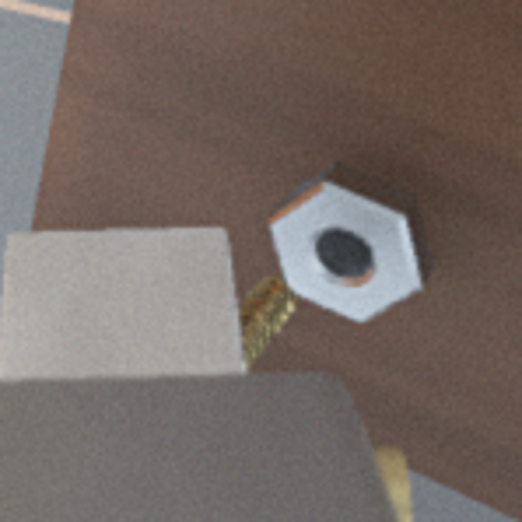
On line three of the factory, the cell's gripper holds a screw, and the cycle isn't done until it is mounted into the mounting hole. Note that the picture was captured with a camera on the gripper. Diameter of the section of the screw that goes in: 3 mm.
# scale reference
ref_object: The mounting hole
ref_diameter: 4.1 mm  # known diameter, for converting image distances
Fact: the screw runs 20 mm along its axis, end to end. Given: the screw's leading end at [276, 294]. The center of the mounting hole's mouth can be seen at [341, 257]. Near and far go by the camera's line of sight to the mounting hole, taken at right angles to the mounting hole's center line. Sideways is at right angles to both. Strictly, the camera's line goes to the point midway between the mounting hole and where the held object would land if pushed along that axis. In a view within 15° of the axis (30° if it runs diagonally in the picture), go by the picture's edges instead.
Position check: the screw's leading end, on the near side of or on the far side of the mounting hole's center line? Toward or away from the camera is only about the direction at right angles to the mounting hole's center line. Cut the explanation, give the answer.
Far side
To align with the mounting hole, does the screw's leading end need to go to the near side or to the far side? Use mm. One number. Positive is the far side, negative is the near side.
-1.5
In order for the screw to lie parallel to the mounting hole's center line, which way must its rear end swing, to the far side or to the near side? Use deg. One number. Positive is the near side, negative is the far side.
1
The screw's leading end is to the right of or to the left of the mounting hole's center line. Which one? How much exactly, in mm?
Left, 2.3 mm
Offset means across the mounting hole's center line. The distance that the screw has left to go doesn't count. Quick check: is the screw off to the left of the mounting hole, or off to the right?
It's off to the left.
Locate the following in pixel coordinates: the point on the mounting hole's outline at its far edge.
[329, 276]
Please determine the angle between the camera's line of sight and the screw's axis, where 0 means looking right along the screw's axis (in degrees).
43 degrees
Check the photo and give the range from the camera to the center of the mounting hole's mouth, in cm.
11.4 cm
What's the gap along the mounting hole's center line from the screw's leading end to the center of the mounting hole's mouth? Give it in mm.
4.9 mm
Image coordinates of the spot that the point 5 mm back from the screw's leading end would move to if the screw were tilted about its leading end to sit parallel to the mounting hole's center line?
[248, 338]
